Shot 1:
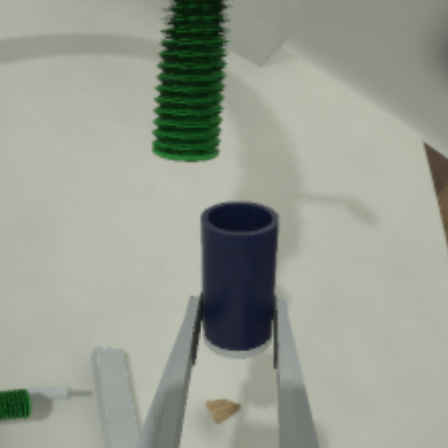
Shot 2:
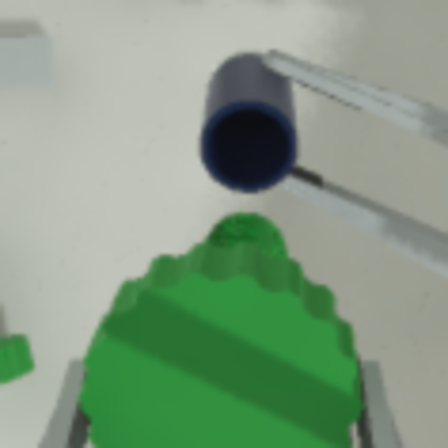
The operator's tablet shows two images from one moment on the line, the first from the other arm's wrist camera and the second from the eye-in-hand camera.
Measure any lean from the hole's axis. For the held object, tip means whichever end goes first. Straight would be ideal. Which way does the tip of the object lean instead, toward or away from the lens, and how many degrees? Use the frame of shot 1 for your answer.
Toward the lens, 4°
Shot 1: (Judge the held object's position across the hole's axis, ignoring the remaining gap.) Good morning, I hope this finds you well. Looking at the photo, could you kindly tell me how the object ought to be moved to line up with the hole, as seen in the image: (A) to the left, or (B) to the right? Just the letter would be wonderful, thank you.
B
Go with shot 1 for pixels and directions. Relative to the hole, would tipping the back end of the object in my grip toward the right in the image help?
No
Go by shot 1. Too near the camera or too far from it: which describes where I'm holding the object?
Too near the camera.
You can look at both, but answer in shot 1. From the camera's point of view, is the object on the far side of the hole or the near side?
The near side
